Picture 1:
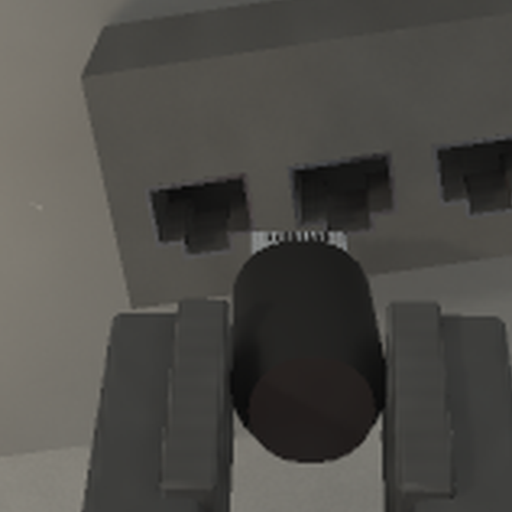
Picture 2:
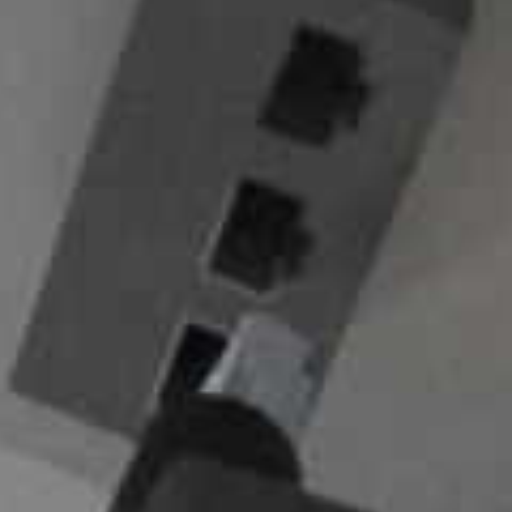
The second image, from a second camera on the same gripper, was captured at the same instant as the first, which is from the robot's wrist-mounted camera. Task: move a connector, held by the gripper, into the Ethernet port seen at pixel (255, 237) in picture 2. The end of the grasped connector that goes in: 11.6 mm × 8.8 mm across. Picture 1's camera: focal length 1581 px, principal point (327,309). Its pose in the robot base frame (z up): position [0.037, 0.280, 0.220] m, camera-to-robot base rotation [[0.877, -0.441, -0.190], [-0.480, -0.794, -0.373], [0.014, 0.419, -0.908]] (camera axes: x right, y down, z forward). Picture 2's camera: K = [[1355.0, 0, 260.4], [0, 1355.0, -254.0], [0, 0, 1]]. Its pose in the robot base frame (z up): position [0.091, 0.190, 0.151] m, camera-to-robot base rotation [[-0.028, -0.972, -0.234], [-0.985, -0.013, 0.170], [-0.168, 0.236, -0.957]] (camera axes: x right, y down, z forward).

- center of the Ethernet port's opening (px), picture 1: (343,190)
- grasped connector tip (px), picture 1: (297,256)
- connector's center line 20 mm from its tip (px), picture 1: (302,313)
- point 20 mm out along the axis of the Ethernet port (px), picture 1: (347,249)
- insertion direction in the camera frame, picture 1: [-0.01, -0.42, 0.91]
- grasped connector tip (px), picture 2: (254,366)
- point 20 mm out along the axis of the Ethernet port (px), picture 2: (217,364)
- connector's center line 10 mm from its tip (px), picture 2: (231,433)
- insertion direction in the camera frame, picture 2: [0.17, -0.24, 0.96]
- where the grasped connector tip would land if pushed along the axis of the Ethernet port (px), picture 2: (271,302)
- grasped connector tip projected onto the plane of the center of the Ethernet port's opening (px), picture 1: (297,226)

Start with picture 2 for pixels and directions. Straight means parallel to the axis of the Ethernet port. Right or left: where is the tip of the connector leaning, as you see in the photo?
right

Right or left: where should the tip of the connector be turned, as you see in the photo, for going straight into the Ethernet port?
left

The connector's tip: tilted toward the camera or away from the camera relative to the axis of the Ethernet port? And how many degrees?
3 degrees away

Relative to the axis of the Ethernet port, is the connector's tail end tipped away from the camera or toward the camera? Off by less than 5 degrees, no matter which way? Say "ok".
ok

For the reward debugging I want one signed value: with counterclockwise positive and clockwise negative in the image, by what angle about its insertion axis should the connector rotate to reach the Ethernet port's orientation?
9°

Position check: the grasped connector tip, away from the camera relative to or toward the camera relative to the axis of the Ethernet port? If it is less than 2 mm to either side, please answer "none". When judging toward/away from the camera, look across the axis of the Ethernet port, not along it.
away

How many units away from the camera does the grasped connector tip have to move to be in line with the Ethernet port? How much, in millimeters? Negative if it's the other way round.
-7.0

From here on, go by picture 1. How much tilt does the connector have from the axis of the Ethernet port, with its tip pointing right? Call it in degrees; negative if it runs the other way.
-2
